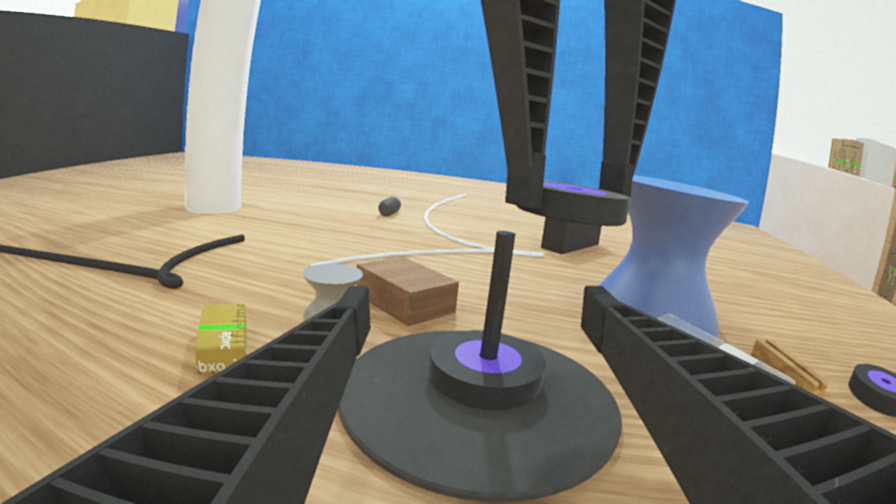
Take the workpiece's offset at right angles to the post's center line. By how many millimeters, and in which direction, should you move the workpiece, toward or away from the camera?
24.3 mm toward the camera

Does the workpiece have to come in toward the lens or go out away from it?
in

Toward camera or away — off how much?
24.3 mm away from the camera.

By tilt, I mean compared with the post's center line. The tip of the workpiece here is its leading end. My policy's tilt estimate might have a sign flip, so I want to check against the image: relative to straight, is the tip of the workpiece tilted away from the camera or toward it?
The tip is tilted toward the camera.

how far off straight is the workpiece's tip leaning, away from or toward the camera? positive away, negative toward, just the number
-1.8°

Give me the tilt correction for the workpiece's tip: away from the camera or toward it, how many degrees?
Away from the camera, 1.8°

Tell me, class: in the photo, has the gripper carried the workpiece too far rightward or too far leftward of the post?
It has carried it too far rightward.

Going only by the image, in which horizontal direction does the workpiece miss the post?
Rightward

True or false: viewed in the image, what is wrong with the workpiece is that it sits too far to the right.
True
